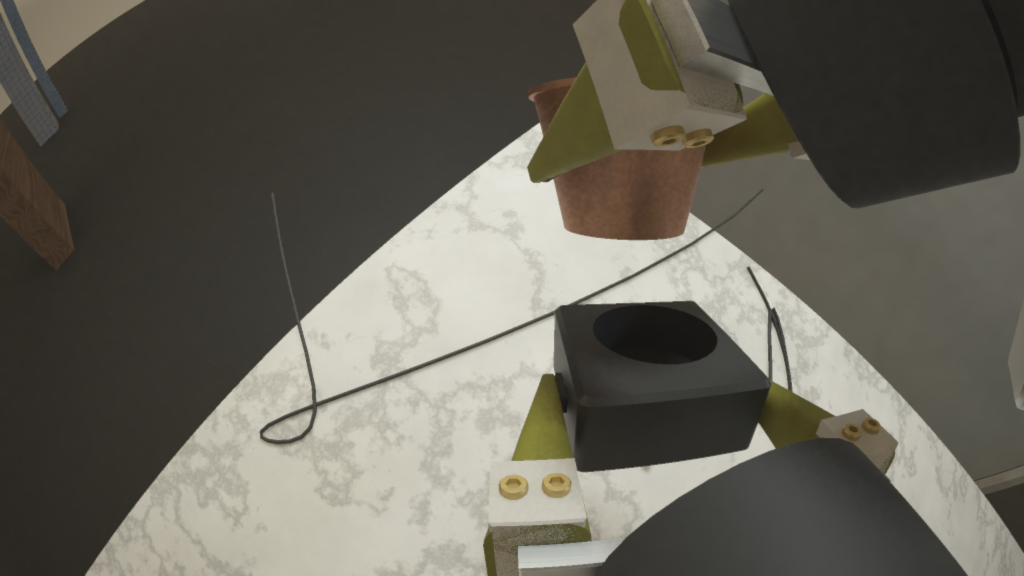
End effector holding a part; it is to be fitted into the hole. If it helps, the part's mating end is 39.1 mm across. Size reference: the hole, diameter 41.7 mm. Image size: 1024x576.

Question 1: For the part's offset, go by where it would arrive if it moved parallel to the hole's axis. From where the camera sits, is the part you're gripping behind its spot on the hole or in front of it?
Behind

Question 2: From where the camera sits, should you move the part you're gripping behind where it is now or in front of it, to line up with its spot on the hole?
In front

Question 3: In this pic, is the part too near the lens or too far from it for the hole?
Too far

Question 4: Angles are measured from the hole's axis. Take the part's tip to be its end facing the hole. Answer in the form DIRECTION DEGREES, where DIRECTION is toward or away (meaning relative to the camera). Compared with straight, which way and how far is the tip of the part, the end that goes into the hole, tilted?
toward 2.0

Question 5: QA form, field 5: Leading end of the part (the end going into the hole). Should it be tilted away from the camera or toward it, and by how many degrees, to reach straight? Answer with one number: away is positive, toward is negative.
2.0°

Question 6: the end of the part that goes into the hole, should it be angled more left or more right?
left

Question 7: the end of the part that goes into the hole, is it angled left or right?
right

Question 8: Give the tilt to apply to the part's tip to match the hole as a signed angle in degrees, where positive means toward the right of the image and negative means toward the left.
-1.6°

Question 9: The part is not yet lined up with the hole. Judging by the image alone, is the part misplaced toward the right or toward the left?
Toward the left

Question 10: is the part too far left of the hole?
yes
